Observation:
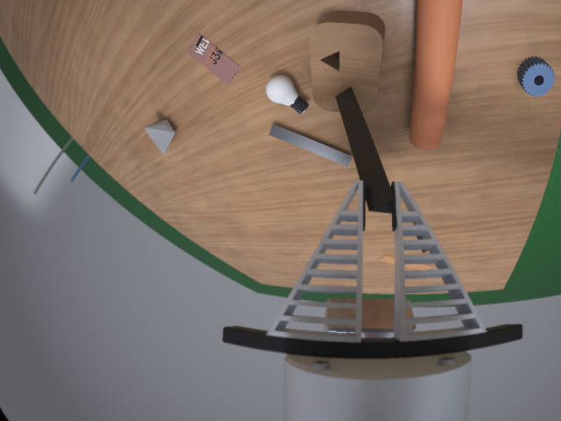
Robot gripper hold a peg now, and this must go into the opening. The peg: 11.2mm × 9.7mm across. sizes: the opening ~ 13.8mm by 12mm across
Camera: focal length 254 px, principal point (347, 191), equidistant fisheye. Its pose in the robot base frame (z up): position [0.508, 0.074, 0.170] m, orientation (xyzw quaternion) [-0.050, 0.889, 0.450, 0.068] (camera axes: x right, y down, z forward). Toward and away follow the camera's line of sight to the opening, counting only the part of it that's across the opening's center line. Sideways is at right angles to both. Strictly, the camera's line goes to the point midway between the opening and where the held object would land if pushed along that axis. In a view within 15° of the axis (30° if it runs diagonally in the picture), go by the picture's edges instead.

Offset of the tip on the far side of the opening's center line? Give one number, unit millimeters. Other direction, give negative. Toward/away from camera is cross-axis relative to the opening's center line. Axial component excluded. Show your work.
Tip at (346, 94), opening at (332, 60)
Gap along the axis ≈ 10.6 mm
Pushed straight in, it lands at (349, 86)
Its miss has a component of 17.8 px away from the camera
Scale that way ≈ 1.4 px/mm
Offset = 17.8 / 1.4 = 12.7 mm
Answer: +12.7
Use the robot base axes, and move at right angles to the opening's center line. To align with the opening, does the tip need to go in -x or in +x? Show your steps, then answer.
Move right ≈ -15.1 mm, along [-0.95, 0.32, 0.00]
Move away from the camera ≈ -12.7 mm, along [0.32, 0.95, 0.00]
x: -15.1 × -0.95 + -12.7 × 0.32 = 10.3 mm
Answer: +x
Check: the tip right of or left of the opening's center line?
Right
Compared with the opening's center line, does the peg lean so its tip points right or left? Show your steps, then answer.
Tip at (346, 94)
50 mm back along its center line: (366, 153)
If it were straight, that would be at (327, 153)
The difference has a component of 36.4 px right
At about 2.2 px/mm, that's 36.4 / 2.2 = 16.5 mm
Its back end leans asin(16.5 / 50) = 19° that way, so its tip points left
Answer: Left
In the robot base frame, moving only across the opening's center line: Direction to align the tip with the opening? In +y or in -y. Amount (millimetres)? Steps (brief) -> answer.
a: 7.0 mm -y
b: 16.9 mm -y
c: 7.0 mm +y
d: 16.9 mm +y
Move right ≈ -15.1 mm, along [-0.95, 0.32, 0.00]
Move away from the camera ≈ -12.7 mm, along [0.32, 0.95, 0.00]
y: -15.1 × 0.32 + -12.7 × 0.95 = -16.9 mm
Answer: b
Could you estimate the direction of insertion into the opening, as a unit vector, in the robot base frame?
[0.00, 0.00, -1.00]
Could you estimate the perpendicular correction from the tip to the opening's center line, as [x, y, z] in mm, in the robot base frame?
[10.3, -16.8, 0.0]
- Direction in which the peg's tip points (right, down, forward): [-0.19, -0.79, 0.58]
